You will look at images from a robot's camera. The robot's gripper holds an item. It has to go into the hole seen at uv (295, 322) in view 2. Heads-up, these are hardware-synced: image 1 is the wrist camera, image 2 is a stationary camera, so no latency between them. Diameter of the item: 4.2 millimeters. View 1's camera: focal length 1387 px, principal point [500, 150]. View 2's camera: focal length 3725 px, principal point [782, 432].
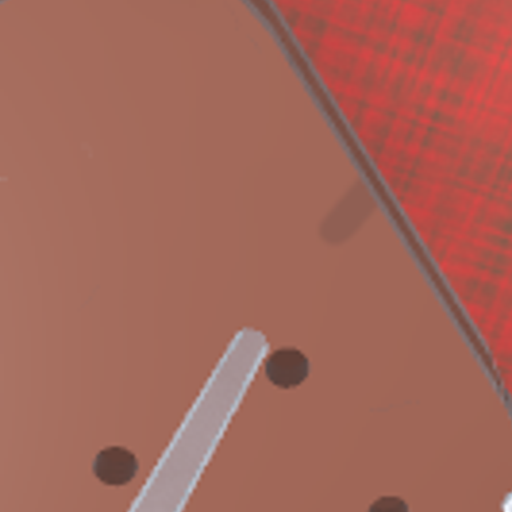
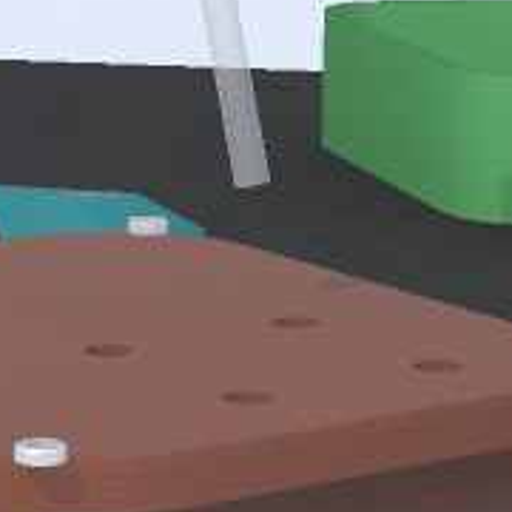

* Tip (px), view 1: [250, 345]
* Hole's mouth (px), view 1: [287, 367]
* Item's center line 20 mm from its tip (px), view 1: [209, 416]
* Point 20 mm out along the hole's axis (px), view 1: [286, 440]
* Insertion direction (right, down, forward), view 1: [-0.14, -0.29, 0.95]
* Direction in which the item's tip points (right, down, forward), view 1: [0.05, -0.25, 0.97]
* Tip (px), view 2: [252, 183]
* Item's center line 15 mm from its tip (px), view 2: [230, 62]
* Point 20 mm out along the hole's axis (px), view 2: [297, 159]
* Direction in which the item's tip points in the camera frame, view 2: [0.14, 0.96, 0.25]
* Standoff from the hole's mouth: 15 mm
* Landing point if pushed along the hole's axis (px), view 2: [251, 303]
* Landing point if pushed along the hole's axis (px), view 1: [253, 297]
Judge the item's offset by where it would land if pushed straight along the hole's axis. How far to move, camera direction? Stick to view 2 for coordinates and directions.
10 mm toward the camera.
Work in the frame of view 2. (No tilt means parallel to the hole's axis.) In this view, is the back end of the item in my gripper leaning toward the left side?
Yes
